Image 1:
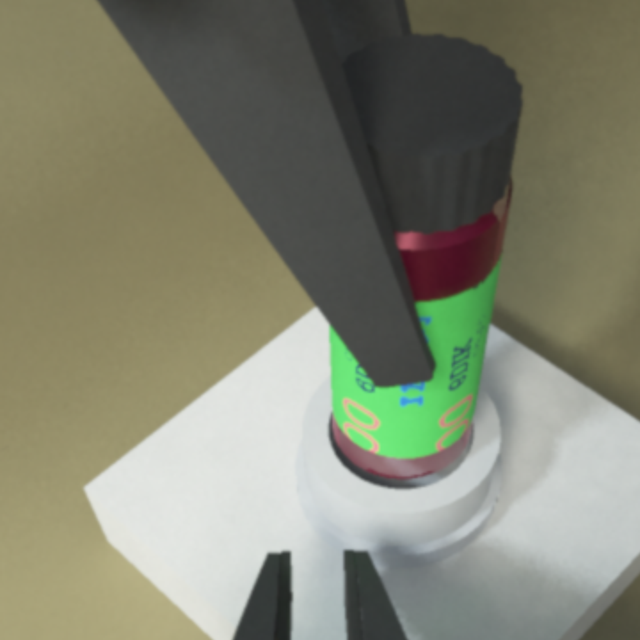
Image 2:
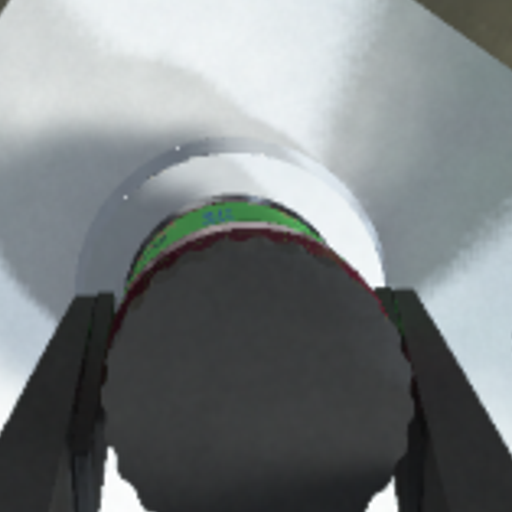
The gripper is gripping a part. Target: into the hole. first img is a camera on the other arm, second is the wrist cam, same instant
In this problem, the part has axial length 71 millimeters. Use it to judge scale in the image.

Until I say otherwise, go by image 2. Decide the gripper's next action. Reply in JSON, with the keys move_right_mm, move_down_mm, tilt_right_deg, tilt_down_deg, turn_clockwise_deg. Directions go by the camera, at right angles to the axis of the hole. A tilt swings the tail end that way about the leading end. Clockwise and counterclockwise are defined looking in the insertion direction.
{"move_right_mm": 0.1, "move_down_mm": 0.1, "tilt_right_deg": 0, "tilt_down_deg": 0, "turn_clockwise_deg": 0}
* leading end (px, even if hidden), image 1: (401, 427)
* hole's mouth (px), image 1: (400, 428)
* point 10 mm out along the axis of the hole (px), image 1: (402, 396)
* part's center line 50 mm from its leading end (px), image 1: (414, 224)
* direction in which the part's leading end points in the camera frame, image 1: [0.03, 0.49, 0.87]
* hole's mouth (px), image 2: (234, 305)
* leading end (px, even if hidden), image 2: (234, 304)
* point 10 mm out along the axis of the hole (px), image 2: (237, 314)
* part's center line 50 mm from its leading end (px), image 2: (248, 363)
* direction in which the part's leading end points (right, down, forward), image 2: [-0.04, -0.11, 0.99]
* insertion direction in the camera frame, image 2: [-0.04, -0.11, 0.99]
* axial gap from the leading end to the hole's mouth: 0 mm
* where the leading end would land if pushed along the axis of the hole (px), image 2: (234, 304)
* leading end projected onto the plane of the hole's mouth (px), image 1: (401, 428)
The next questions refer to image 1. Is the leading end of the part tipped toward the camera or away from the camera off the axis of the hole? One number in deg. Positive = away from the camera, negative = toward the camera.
0
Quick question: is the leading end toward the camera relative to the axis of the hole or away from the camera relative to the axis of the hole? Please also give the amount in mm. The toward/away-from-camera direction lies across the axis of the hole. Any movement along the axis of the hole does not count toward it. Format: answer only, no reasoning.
0 mm
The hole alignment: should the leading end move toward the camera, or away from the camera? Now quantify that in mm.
0 mm
